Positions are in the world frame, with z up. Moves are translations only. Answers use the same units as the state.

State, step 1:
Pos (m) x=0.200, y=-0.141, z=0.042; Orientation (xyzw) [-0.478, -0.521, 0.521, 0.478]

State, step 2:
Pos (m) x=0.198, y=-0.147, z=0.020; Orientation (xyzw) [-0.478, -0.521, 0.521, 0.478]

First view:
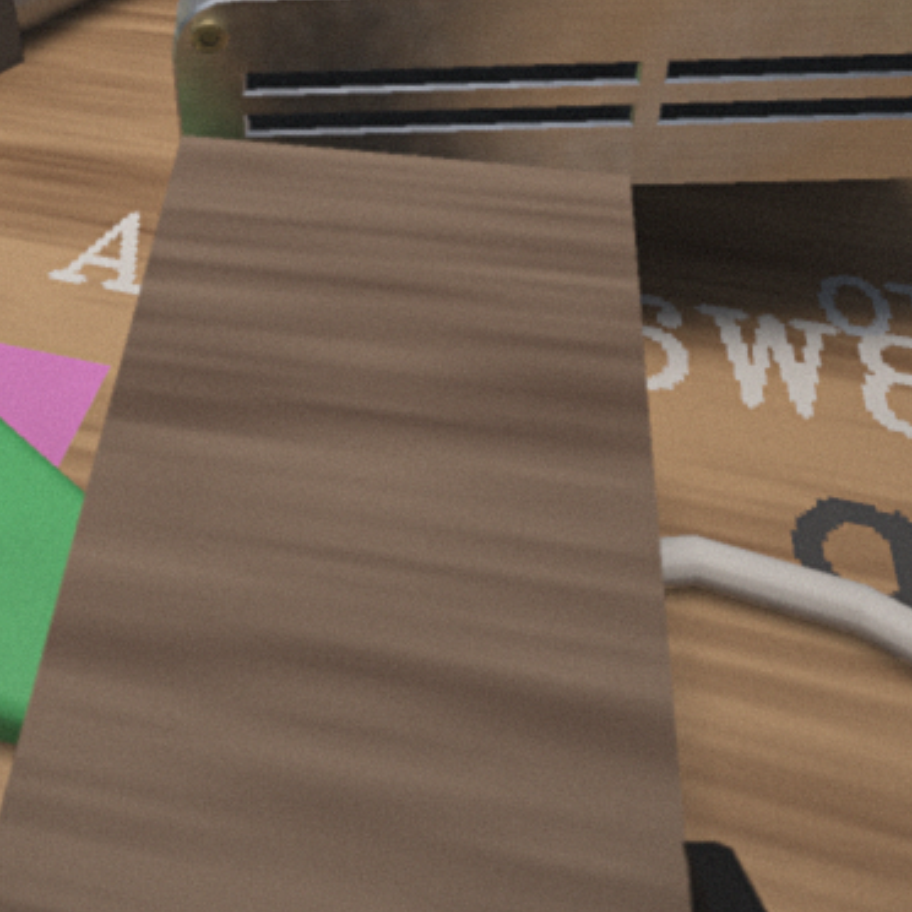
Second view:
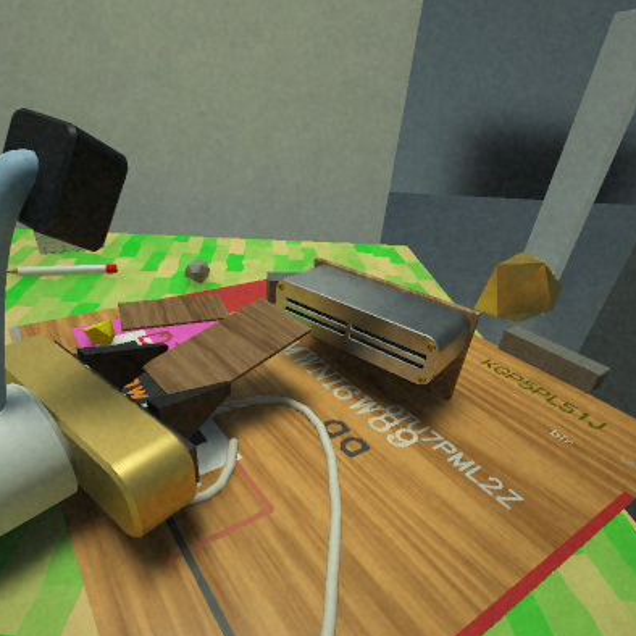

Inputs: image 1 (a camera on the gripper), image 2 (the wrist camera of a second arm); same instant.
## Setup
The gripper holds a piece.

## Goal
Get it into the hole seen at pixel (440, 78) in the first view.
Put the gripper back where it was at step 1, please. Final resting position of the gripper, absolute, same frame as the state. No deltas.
x=0.200, y=-0.141, z=0.042
